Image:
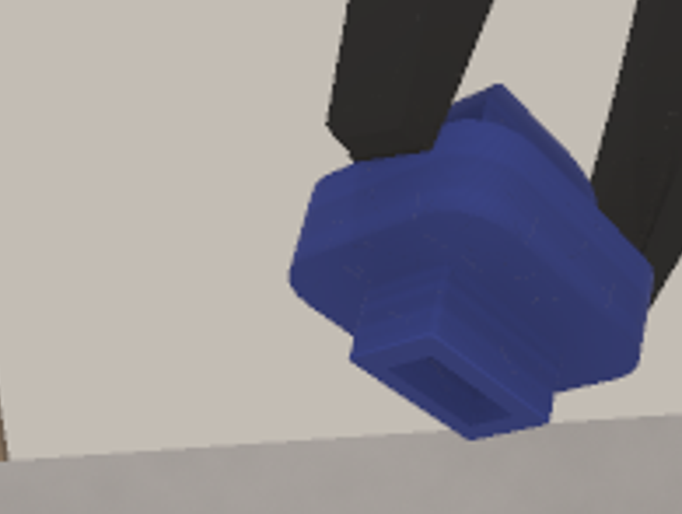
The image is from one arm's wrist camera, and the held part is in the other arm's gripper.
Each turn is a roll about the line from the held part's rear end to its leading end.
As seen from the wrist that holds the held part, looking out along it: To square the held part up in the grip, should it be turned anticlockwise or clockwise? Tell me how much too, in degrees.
3 degrees anticlockwise
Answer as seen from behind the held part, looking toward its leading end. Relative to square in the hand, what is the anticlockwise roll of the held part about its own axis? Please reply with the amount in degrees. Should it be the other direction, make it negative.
-3
